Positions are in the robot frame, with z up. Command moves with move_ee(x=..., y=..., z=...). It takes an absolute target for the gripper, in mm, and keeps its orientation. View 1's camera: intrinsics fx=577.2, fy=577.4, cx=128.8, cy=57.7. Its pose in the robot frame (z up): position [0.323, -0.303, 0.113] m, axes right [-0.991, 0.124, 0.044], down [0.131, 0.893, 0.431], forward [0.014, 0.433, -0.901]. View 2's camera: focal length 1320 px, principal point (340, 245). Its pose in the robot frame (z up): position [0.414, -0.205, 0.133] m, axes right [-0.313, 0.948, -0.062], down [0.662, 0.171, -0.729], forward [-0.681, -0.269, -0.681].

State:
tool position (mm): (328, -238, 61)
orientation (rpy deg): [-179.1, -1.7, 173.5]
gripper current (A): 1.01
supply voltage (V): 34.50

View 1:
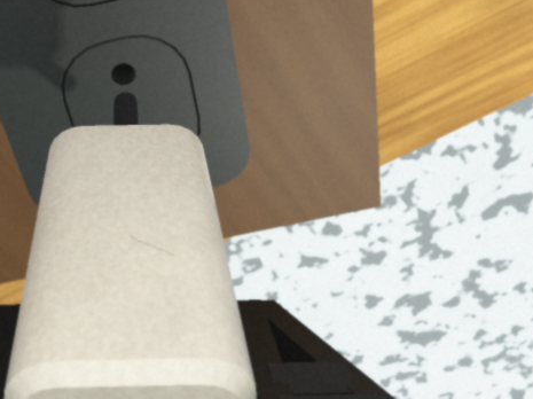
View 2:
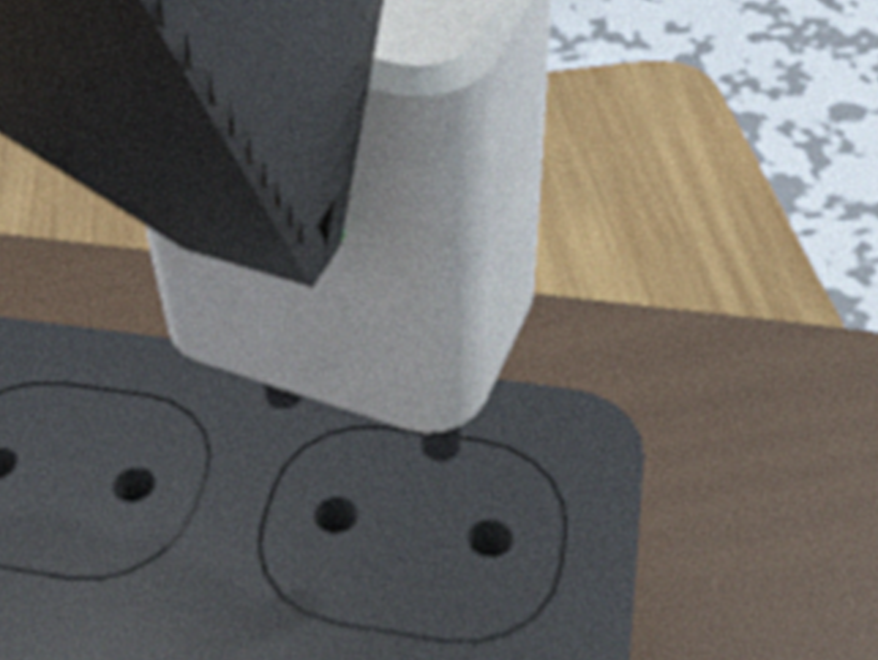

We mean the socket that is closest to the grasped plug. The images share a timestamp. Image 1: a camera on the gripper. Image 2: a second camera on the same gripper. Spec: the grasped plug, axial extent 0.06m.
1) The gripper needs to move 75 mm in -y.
move_ee(x=328, y=-313, z=61)
